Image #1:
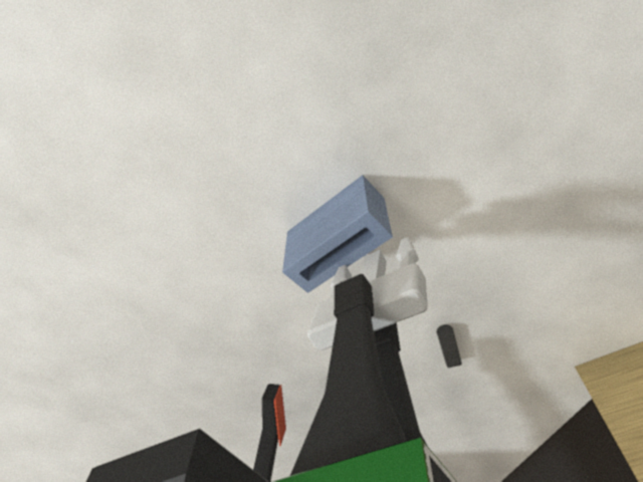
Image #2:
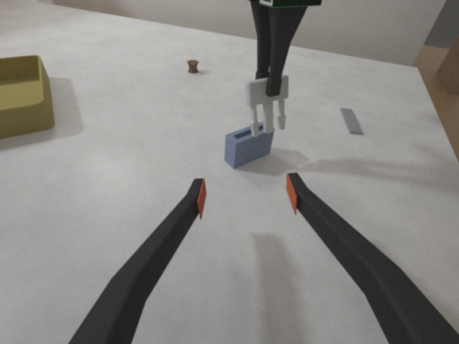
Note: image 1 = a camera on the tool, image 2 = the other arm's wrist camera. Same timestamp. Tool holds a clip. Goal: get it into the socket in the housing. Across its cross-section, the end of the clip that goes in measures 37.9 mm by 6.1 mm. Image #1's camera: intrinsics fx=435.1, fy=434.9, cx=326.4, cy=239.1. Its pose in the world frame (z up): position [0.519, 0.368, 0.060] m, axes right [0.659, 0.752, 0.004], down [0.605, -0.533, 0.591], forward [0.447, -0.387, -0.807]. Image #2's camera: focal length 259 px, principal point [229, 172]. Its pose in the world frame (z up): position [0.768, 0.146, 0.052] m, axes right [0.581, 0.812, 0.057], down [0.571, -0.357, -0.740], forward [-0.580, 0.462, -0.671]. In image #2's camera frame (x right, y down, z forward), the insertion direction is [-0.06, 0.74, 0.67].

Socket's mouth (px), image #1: [335, 255]
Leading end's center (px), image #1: [375, 258]
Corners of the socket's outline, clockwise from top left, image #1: [298, 273], [366, 226], [376, 236], [308, 281]
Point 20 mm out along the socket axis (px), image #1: [336, 286]
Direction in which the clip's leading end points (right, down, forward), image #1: [0.17, -0.38, 0.91]
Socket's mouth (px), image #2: [250, 131]
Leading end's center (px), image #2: [268, 132]
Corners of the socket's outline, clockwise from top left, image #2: [233, 135], [263, 124], [267, 127], [237, 139]
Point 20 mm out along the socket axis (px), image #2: [253, 113]
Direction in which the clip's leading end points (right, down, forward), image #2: [0.10, 0.88, 0.47]
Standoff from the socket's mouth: 0.0015 m
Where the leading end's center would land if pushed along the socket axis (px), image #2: [268, 133]
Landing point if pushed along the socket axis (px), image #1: [375, 256]

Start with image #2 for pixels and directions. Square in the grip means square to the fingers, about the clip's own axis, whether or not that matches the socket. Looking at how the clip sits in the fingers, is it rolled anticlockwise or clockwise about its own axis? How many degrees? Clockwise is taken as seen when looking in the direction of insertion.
0 degrees

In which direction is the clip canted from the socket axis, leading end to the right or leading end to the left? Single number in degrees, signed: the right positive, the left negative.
11

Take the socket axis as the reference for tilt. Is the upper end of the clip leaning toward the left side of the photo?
Yes

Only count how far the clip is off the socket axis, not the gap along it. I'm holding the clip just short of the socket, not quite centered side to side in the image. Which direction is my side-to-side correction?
Leftward.

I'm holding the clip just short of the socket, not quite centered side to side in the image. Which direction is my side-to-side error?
Rightward.

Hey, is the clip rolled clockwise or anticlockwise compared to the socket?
Clockwise

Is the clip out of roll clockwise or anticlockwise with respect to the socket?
Clockwise

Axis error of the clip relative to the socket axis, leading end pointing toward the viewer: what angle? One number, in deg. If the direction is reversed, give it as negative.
13

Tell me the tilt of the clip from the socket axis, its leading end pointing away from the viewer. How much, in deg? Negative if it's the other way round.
-13
